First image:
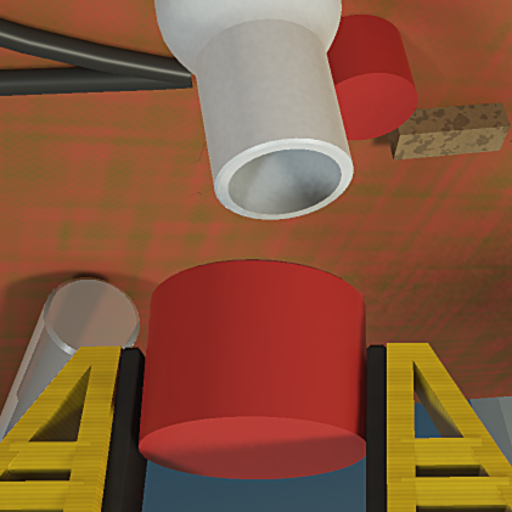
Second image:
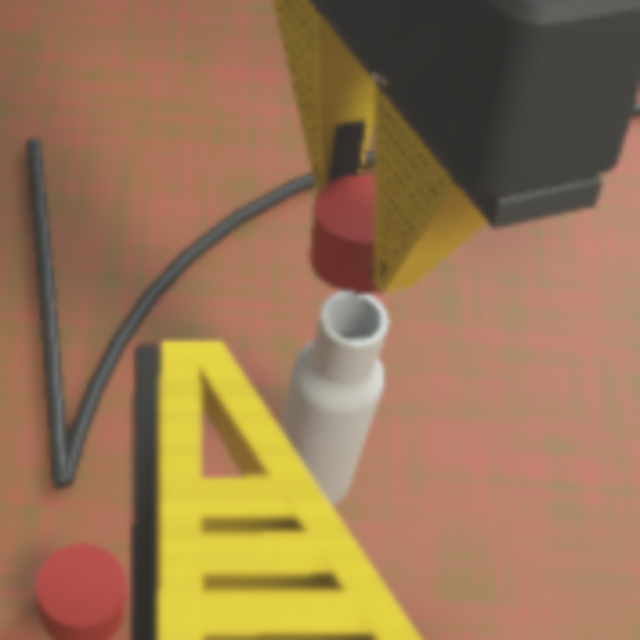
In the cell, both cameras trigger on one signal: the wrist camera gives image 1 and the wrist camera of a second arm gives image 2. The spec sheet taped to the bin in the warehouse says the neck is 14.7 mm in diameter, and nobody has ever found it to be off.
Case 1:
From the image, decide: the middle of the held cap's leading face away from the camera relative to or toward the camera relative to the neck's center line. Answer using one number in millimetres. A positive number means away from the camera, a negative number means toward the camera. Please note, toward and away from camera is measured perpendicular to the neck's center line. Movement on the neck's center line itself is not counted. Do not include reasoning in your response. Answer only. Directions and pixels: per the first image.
-0.5
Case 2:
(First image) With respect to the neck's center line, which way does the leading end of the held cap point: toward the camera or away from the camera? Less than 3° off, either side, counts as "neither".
neither
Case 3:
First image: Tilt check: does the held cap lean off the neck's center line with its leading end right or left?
Right
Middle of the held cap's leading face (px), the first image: [259, 306]
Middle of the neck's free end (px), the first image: [285, 183]
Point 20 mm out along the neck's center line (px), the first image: [320, 356]
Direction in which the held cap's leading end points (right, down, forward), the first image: [-0.03, -0.92, 0.40]
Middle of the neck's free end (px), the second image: [354, 317]
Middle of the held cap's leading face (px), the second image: [359, 261]
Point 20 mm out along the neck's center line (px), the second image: [370, 261]
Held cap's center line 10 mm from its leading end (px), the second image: [363, 225]
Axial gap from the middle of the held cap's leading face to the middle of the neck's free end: 13.9 mm
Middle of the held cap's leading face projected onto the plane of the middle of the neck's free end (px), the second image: [348, 299]
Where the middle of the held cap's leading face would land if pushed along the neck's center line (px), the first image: [238, 188]
